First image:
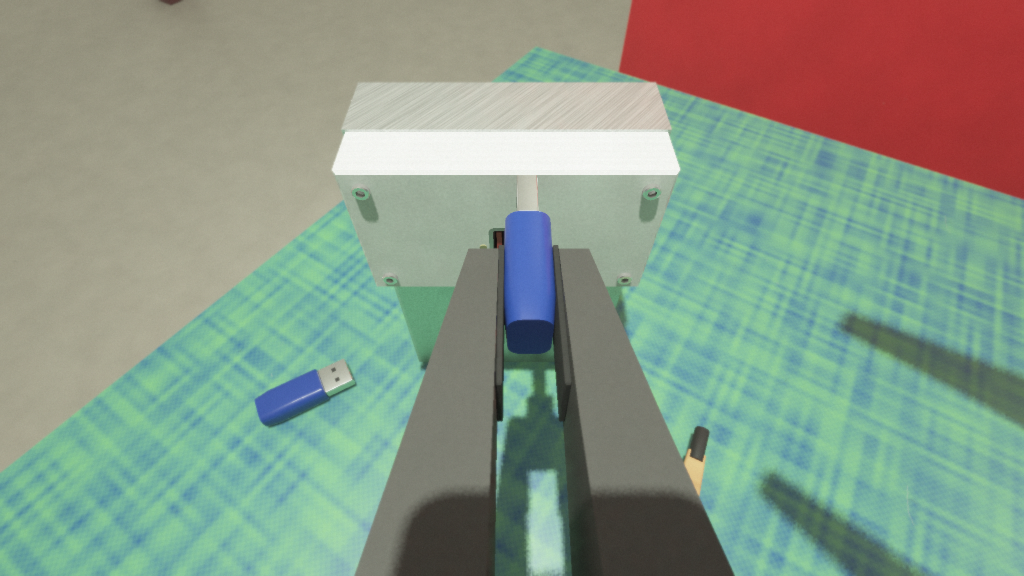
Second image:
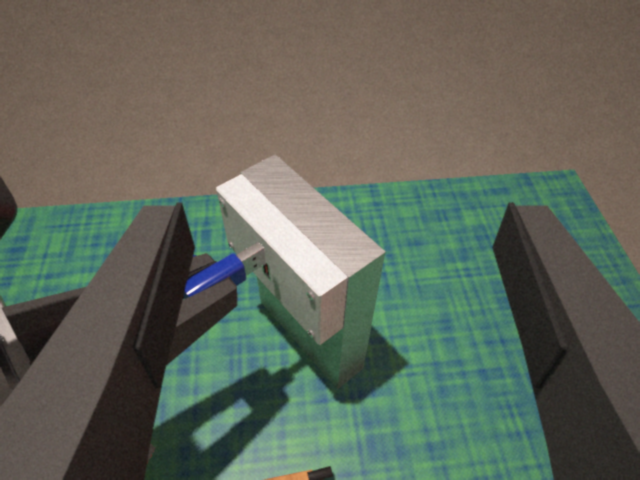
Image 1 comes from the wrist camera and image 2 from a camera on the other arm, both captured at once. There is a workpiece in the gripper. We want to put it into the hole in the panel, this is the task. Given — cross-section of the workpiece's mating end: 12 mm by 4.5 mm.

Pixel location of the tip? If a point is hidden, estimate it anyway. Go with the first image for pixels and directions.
[526, 194]
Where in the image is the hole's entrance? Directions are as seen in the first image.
[502, 246]
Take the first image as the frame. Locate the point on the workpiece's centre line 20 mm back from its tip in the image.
[527, 261]
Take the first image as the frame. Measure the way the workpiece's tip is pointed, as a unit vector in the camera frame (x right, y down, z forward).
[0.00, -0.80, 0.60]
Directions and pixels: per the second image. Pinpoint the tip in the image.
[262, 252]
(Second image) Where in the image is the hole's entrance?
[265, 269]
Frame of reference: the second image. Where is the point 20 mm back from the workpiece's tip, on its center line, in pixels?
[224, 275]
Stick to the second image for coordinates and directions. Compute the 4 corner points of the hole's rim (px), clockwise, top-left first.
[262, 258], [268, 264], [269, 279], [263, 273]
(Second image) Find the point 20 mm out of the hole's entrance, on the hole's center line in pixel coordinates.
[231, 290]
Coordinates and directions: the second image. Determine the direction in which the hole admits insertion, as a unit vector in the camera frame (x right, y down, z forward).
[0.77, -0.50, 0.41]
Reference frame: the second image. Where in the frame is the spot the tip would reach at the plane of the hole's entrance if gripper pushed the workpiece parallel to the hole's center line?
[269, 248]
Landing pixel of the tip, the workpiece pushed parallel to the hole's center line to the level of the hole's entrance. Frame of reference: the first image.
[526, 182]
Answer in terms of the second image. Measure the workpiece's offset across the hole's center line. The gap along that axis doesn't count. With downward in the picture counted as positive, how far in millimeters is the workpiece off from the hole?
-7.4 mm
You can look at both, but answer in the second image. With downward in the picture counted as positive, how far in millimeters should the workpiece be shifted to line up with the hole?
+7.4 mm
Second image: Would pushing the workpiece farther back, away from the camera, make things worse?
No
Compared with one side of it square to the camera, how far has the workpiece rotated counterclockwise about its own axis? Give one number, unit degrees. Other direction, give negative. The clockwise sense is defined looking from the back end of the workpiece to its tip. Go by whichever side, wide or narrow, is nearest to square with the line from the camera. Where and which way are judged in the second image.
34
